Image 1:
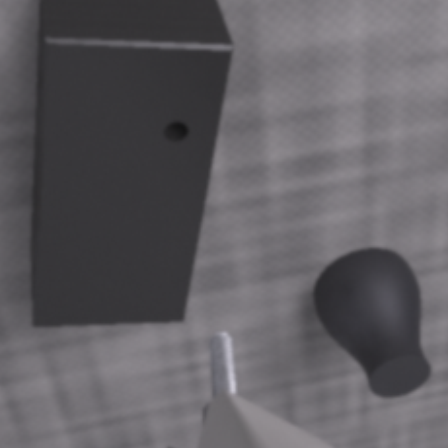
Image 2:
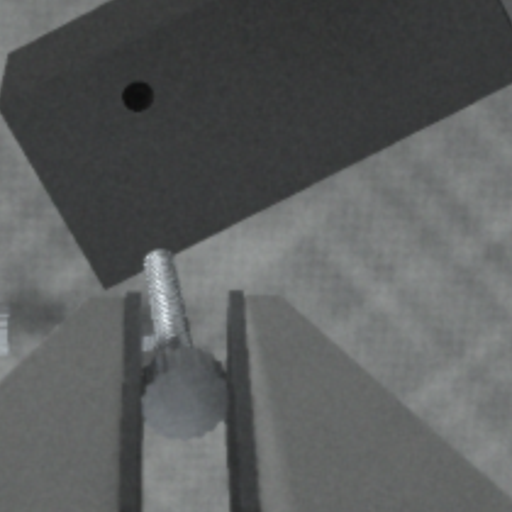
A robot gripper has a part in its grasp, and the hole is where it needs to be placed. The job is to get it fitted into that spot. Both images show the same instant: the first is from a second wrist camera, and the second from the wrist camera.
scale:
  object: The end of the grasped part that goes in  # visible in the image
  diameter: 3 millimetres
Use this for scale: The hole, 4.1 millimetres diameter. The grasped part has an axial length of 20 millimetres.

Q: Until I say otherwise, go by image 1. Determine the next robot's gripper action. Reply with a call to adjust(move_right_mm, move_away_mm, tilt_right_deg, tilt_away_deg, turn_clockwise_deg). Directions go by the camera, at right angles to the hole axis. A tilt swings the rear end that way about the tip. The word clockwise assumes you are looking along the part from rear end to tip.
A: adjust(0.6, -0.2, 7, 2, 0)

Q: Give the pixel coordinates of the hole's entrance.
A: (176, 131)

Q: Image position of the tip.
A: (220, 339)

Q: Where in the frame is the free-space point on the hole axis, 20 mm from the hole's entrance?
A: (195, 212)

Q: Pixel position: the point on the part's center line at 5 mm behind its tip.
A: (222, 371)

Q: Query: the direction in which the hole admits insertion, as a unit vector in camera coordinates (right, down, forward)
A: [-0.19, -0.60, 0.77]

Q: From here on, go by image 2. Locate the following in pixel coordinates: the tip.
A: (159, 262)

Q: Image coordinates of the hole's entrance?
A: (138, 96)

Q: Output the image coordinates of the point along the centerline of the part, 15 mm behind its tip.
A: (179, 365)

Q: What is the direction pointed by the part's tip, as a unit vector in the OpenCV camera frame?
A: [-0.12, -0.32, 0.94]

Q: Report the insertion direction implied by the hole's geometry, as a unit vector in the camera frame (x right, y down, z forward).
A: [-0.06, -0.22, 0.97]

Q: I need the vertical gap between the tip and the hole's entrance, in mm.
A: 44 mm

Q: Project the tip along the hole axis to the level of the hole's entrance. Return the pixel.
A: (143, 98)

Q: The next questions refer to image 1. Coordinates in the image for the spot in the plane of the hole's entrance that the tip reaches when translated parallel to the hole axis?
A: (172, 133)
